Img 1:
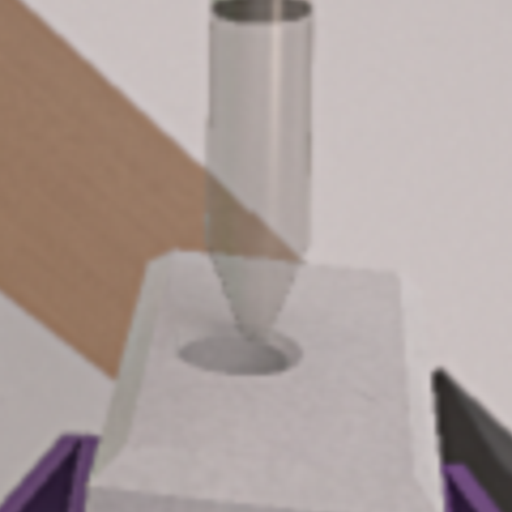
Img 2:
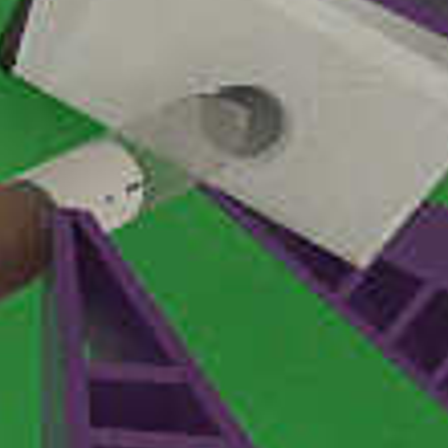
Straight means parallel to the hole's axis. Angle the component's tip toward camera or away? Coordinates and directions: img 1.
away
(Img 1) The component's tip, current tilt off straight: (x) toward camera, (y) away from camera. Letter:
x
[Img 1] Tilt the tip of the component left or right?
Left
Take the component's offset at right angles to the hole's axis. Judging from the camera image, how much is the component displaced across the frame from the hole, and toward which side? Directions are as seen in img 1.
1.4 mm toward the right
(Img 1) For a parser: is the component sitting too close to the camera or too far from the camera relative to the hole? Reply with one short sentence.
It is too far from the camera.
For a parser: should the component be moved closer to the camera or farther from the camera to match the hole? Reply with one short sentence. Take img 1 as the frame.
It should be moved closer to the camera.
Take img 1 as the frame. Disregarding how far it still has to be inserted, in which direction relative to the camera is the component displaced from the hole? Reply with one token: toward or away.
away
